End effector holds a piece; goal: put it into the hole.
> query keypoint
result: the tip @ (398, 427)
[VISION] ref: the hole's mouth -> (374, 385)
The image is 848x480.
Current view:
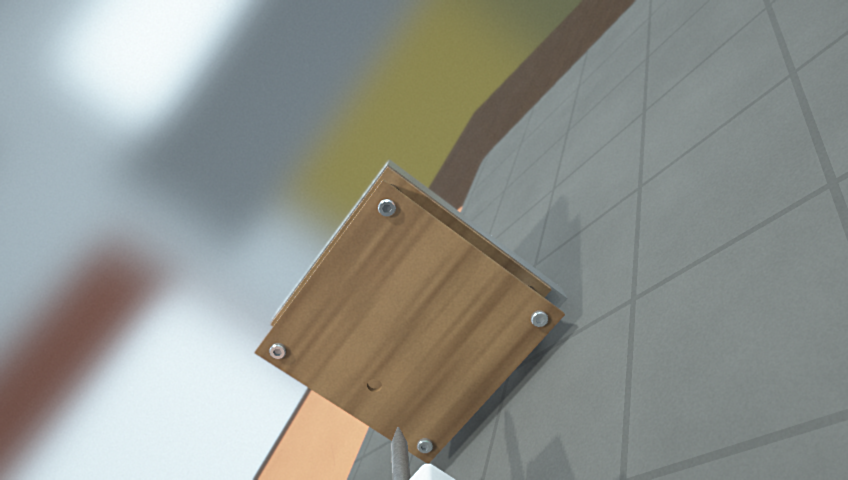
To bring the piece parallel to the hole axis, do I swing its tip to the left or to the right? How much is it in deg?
right, 6°
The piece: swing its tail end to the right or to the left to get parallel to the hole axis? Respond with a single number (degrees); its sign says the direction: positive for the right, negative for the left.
-6
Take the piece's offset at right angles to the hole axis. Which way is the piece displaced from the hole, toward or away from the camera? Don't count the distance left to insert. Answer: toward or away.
toward
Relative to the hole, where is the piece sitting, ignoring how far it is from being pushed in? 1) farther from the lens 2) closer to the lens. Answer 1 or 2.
2
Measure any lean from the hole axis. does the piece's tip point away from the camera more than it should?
no
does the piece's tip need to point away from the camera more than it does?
yes
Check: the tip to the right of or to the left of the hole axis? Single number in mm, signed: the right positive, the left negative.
8.2
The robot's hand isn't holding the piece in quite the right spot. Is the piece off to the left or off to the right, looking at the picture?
It's off to the right.
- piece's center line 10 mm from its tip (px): (399, 454)
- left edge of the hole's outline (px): (367, 384)
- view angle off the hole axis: 32°
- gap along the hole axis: 27.8 mm
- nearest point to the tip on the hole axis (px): (365, 441)
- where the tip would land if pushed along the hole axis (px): (402, 373)
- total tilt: 7°
